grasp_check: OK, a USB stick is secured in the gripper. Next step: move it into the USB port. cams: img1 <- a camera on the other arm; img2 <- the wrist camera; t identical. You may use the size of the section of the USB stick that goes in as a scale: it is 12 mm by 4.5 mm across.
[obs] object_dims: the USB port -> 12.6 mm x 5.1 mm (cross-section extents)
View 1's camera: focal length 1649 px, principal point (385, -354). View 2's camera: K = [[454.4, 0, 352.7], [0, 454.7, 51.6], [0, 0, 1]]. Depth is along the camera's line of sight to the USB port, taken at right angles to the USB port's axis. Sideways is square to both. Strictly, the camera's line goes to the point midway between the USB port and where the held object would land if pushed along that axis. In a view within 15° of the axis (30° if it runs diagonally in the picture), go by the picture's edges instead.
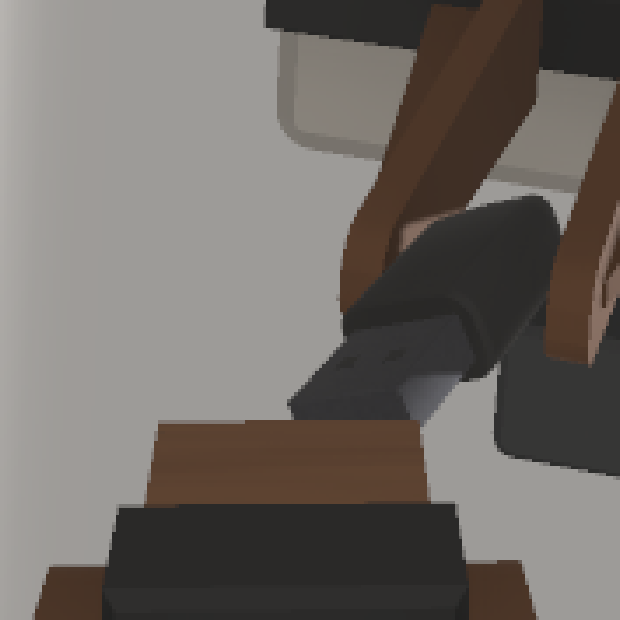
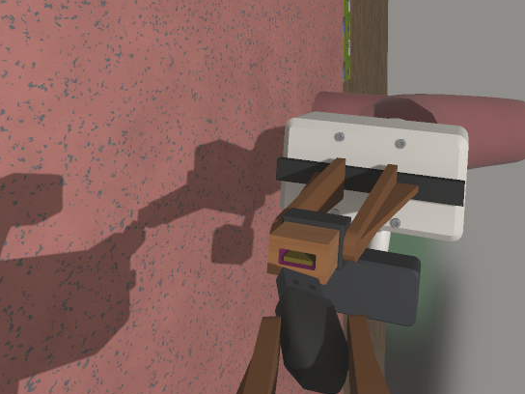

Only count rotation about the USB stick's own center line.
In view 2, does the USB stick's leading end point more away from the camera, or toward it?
away

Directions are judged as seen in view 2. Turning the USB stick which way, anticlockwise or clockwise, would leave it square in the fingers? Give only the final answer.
anticlockwise

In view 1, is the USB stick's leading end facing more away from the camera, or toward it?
toward

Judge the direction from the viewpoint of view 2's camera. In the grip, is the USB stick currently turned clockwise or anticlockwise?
clockwise

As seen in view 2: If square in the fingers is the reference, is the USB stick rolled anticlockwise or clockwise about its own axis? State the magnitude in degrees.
clockwise, 27.0 deg

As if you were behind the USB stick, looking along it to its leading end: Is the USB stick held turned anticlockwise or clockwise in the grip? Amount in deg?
clockwise, 27.0 deg
